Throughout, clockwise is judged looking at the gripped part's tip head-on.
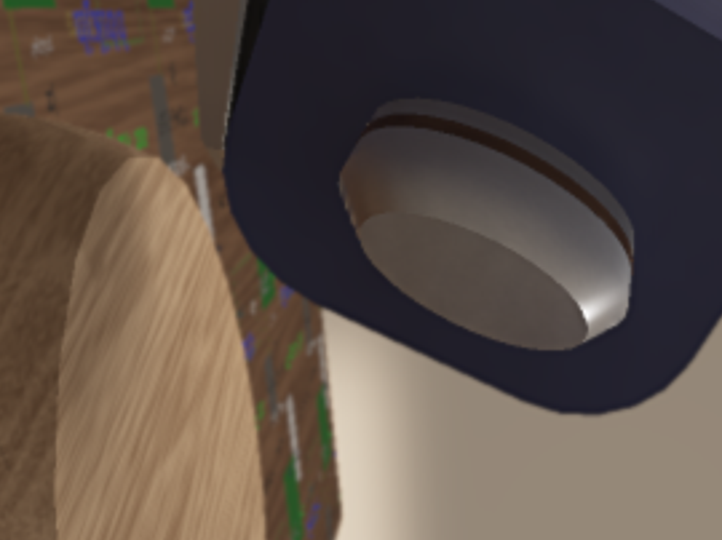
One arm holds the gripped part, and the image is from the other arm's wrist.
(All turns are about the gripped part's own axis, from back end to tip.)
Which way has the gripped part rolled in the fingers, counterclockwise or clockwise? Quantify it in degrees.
27° clockwise
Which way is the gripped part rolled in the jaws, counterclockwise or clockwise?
clockwise
